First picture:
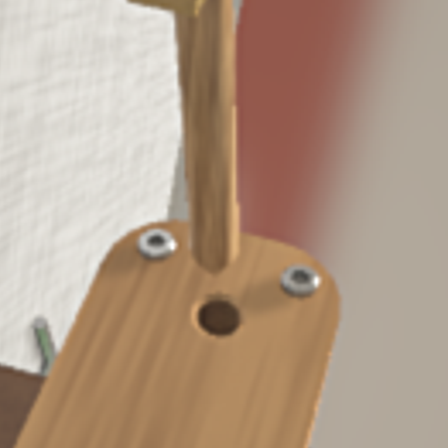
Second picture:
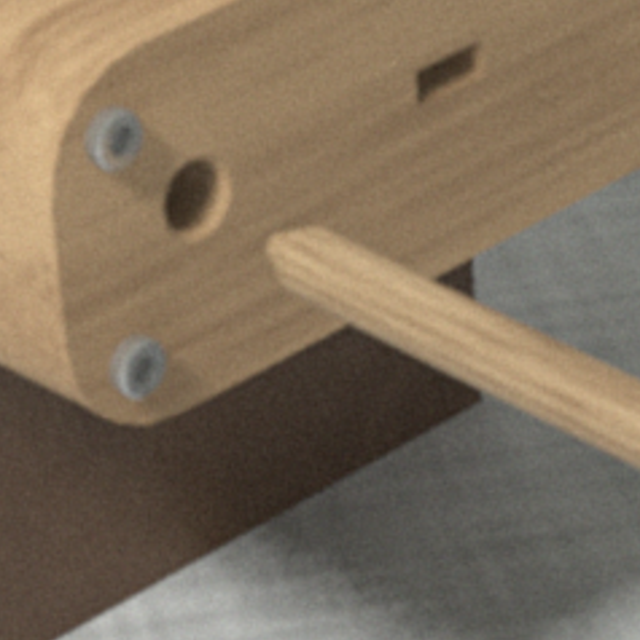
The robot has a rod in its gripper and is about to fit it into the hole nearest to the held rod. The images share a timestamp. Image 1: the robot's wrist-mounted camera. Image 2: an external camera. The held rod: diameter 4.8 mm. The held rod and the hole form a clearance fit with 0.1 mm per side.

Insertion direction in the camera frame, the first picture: [0.00, 0.59, 0.81]
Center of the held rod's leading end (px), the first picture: (215, 268)
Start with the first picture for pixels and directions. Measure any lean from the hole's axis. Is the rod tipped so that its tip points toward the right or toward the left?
Its tip points toward the right.
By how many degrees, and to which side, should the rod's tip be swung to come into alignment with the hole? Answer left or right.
4 degrees, left
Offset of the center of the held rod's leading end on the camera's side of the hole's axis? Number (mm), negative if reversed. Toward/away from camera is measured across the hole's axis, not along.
-0.4
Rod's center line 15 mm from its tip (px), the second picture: (448, 330)
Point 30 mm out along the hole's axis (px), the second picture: (533, 340)
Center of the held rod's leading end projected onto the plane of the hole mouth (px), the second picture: (196, 211)
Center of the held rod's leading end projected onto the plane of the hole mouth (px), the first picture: (211, 311)
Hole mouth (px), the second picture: (197, 198)
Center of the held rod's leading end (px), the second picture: (276, 245)
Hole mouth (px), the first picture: (219, 314)
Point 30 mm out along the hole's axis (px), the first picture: (236, 111)
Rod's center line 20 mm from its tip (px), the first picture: (208, 128)
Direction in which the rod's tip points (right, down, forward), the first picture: [0.08, 0.58, 0.81]
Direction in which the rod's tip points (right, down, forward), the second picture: [-0.62, -0.28, 0.73]
